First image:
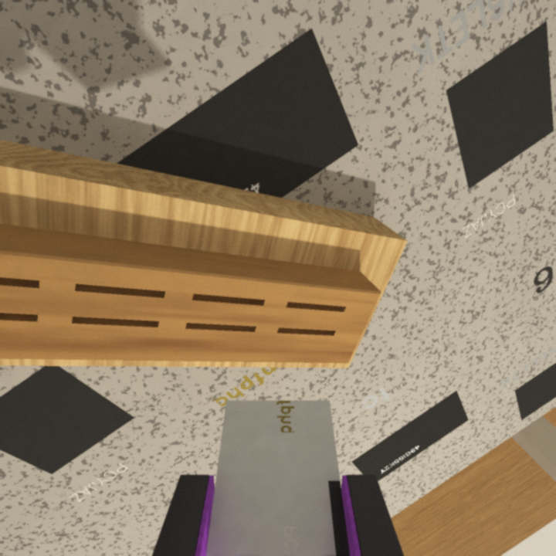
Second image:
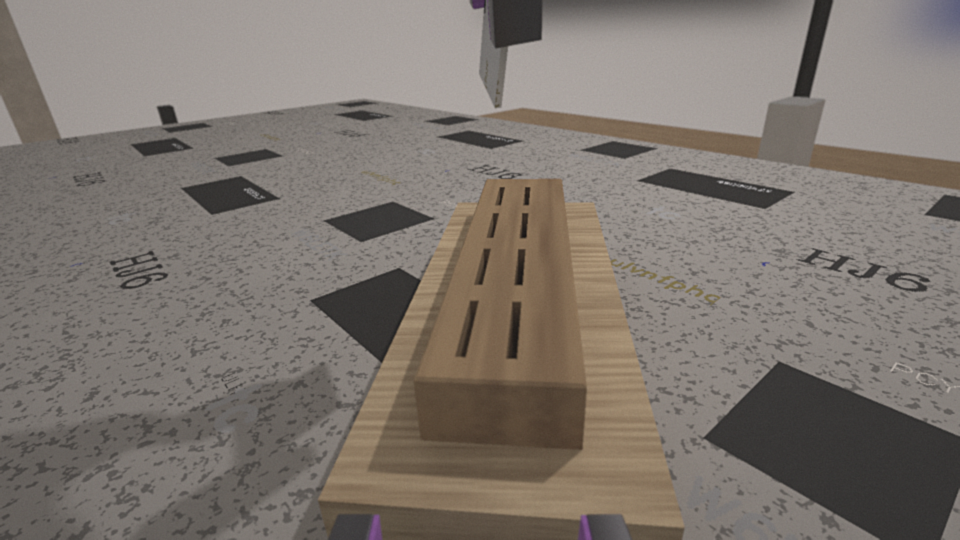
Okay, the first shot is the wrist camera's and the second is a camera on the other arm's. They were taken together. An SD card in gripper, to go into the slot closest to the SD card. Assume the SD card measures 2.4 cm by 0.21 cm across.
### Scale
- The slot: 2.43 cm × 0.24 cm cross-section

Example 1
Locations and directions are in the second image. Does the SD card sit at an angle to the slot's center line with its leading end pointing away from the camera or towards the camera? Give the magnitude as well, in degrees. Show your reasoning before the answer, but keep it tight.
If it were straight, the SD card would be seen about 84° from end-on
It's seen about 66° from end-on
Its tail end leans 84 - 66 = 18° towards the camera, so its leading end points away from the camera
So: 18° away
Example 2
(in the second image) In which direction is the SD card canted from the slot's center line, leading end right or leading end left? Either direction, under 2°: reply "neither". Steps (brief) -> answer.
Leading end at (489, 90)
10 mm back along its center line: (492, 58)
If it were straight, that would be at (488, 56)
The difference has a component of 3.9 px right
At about 3.29 px/mm, that's 3.9 / 3.29 = 1.2 mm
Its tail end leans asin(1.2 / 10) = 7° that way, so its leading end points left
So: Left
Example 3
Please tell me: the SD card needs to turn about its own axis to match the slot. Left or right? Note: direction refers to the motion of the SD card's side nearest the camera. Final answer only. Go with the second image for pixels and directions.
Left
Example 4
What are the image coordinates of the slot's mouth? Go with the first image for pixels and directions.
(229, 300)
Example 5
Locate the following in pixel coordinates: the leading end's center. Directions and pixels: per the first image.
(278, 402)
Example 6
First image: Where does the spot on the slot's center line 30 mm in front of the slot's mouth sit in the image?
(255, 360)
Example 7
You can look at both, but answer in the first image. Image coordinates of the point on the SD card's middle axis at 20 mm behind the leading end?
(278, 487)
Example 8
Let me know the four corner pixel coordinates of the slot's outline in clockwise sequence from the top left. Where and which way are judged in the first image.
(193, 293), (265, 299), (263, 305), (192, 300)
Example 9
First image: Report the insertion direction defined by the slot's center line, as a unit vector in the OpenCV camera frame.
[-0.33, -0.49, 0.81]
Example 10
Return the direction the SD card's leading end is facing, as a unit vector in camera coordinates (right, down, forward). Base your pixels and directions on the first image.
[0.00, -0.56, 0.83]
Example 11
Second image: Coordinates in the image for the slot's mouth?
(493, 224)
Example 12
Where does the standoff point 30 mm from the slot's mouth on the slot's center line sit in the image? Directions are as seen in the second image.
(490, 138)
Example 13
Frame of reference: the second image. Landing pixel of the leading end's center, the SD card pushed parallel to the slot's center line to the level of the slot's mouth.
(493, 223)
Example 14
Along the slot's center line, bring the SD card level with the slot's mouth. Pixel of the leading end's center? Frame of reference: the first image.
(233, 300)
